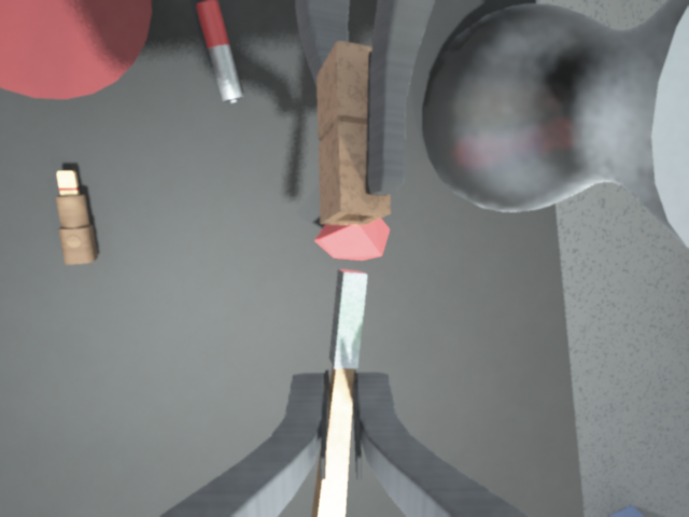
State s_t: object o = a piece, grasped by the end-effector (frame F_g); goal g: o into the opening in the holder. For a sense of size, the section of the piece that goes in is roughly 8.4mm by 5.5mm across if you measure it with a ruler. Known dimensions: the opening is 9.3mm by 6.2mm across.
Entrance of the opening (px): (353, 219)
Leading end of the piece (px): (352, 271)
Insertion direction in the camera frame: [-0.03, -0.99, 0.11]
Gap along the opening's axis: 11.9 mm
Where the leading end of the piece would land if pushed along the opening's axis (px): (351, 220)

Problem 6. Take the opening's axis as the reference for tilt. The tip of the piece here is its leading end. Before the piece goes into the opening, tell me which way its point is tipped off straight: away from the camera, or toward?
Toward

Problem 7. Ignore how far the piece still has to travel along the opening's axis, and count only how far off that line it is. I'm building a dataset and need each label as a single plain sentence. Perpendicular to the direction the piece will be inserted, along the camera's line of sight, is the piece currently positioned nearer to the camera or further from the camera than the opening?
It is positioned further from the camera.

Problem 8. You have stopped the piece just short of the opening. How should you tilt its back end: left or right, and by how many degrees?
Right, 8°

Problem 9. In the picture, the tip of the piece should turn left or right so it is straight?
left

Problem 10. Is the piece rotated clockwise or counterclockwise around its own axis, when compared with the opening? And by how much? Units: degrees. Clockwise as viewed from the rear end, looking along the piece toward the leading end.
10° counterclockwise
